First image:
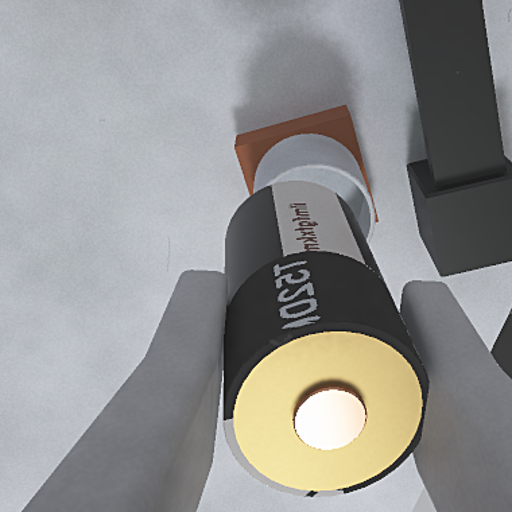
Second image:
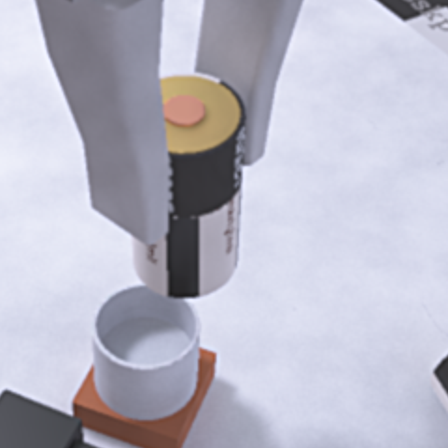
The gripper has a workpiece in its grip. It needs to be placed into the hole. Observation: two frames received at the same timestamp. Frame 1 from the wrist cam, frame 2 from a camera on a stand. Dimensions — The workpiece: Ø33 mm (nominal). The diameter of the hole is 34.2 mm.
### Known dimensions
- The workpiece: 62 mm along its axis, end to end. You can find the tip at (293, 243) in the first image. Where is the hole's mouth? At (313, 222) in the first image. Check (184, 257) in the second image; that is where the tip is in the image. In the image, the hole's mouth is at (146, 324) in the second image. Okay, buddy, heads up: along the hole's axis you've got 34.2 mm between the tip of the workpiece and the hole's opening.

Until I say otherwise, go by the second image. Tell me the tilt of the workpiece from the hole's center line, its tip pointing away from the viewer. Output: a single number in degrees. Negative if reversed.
3
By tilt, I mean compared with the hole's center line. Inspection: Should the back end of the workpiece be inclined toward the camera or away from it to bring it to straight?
The back end should be inclined 3° away from the camera.
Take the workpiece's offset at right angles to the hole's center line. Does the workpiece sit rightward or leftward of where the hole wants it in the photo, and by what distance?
Rightward, 12.0 mm
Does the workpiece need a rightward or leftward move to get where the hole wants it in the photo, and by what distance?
Leftward, 12.0 mm
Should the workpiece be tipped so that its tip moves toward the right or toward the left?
Its tip should move toward the left.
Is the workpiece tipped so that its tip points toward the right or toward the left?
Its tip points toward the right.
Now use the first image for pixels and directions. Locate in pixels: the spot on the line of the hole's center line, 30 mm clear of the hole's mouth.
(320, 270)
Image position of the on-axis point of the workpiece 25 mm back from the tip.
(304, 296)
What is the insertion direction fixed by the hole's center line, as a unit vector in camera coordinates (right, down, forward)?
[-0.05, -0.30, 0.95]
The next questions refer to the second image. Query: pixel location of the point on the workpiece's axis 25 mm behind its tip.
(184, 204)
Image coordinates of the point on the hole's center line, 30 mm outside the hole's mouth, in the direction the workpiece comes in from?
(146, 265)
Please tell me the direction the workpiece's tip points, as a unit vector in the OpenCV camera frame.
[0.02, 0.60, 0.80]
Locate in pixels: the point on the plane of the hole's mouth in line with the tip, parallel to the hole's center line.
(181, 325)
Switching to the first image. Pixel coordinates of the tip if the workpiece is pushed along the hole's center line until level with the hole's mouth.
(289, 192)
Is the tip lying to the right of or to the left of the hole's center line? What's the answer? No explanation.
left
